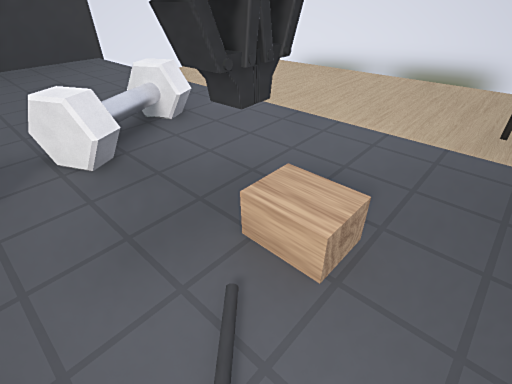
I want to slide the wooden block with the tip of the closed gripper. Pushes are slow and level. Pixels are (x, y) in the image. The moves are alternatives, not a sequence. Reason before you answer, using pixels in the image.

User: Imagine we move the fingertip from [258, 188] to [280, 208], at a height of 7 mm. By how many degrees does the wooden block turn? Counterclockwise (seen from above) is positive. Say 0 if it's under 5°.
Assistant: Center of mass: [302, 216]
The line of the push goes through the center of mass.
That leaves almost no lever to turn it.
Answer: 0

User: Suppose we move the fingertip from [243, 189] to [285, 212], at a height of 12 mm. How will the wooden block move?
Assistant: Center of mass: [302, 216]
The line of the push goes through the center of mass.
That leaves almost no lever to turn it.
Answer: It slides along with almost no turn.
